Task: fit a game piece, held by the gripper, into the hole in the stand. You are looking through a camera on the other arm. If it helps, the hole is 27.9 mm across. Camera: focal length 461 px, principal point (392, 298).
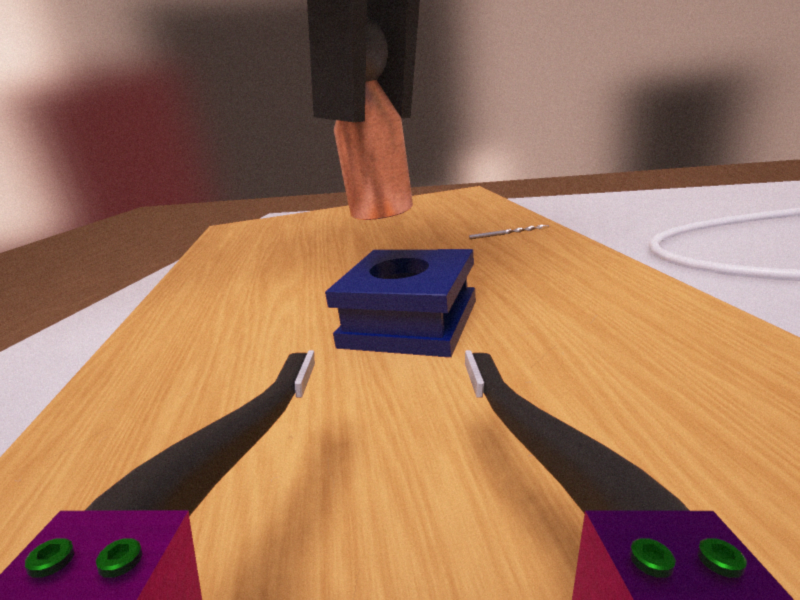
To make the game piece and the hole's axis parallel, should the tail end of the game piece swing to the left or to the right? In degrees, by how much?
2.2° right
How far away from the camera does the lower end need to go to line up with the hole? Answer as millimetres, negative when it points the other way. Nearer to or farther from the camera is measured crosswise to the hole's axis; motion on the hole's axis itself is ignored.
1
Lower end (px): (381, 210)
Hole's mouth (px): (399, 267)
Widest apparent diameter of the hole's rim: 60 px
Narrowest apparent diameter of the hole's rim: 20 px
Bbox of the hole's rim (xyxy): [369, 257, 428, 279]
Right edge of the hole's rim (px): (428, 264)
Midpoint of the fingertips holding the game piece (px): (364, 117)
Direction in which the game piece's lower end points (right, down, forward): [0.15, 0.89, 0.43]
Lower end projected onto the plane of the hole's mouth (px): (389, 269)
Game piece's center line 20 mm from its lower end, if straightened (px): (375, 163)
